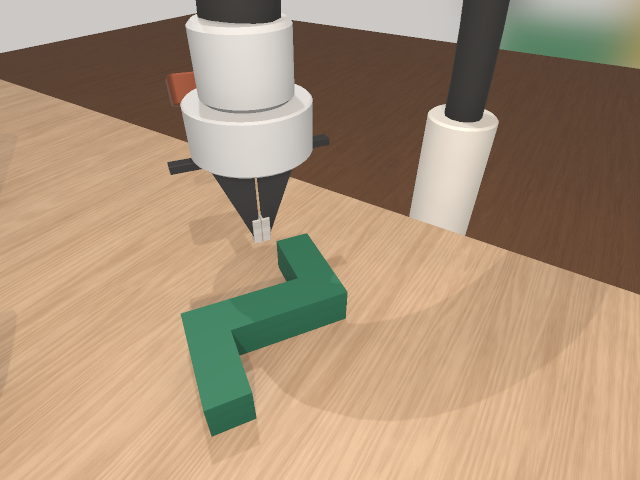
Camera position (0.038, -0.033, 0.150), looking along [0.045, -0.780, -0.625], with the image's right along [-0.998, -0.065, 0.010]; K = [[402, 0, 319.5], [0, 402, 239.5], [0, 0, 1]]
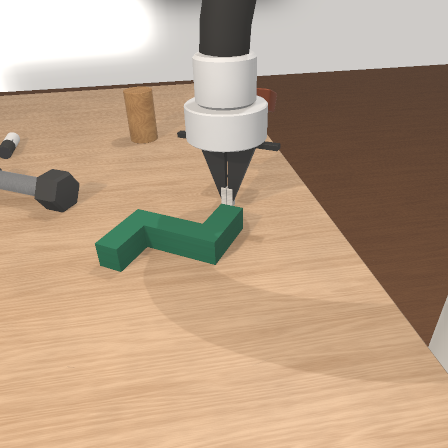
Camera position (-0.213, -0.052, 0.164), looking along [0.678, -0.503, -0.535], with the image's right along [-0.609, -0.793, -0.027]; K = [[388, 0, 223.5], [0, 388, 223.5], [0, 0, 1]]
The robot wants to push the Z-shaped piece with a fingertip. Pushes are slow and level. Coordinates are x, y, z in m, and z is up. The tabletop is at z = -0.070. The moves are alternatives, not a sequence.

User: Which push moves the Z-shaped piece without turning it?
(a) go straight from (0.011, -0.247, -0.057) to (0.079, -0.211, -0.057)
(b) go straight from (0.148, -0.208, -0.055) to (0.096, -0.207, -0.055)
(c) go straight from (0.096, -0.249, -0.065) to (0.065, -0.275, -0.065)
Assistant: (a)

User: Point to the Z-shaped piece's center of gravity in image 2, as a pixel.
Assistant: (174, 235)

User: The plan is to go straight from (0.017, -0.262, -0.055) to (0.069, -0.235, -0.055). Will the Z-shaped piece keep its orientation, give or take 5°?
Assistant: No.

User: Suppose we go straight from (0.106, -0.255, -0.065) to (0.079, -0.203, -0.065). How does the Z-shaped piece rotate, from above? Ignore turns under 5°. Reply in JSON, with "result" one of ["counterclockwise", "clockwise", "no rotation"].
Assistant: {"result": "no rotation"}

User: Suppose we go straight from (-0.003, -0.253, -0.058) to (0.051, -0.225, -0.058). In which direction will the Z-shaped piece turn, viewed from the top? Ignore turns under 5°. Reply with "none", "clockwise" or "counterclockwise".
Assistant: none

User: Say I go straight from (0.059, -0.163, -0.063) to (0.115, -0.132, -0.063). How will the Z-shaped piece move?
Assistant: It slides, and turns clockwise by about 25° (seen from above).

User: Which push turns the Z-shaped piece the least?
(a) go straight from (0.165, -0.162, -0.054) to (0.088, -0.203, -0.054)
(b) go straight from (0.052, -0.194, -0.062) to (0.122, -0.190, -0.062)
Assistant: (a)

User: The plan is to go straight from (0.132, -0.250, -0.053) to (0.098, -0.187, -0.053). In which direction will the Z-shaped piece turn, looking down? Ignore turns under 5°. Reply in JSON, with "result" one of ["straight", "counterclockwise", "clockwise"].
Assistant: {"result": "counterclockwise"}
